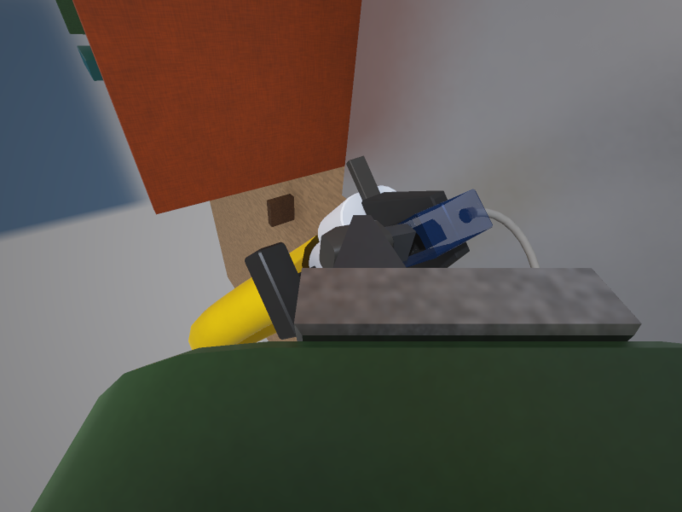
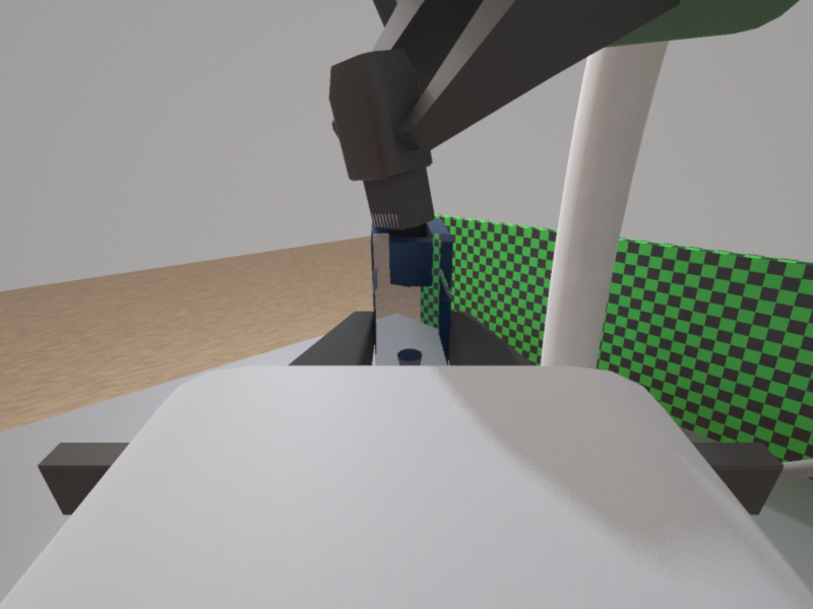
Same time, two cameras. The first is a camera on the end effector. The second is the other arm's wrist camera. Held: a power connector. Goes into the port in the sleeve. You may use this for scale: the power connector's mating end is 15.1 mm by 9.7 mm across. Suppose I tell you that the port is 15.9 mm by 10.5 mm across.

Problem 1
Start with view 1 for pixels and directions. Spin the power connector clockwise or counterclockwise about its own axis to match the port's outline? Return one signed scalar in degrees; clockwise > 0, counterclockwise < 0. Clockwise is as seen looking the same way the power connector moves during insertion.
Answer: 40

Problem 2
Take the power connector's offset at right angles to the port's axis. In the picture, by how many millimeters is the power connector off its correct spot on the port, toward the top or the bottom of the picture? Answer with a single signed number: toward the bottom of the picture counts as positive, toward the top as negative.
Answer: -2.0 mm

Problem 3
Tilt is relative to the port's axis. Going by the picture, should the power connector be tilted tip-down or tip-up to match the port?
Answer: tip-up

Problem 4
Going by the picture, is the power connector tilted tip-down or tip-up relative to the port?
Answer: tip-down
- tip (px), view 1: (405, 240)
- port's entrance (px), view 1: (409, 243)
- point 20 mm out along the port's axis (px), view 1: (373, 260)
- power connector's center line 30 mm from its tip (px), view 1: (344, 252)
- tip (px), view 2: (401, 223)
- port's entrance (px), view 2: (409, 229)
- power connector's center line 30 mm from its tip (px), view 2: (374, 96)
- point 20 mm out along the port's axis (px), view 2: (408, 146)
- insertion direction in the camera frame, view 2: [0.00, 0.91, 0.41]
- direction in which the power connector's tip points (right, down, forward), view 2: [0.19, 0.90, 0.40]
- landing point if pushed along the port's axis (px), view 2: (401, 229)
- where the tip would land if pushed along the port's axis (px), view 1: (407, 238)

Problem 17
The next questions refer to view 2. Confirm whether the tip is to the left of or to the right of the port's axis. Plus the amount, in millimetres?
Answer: left, 2.0 mm
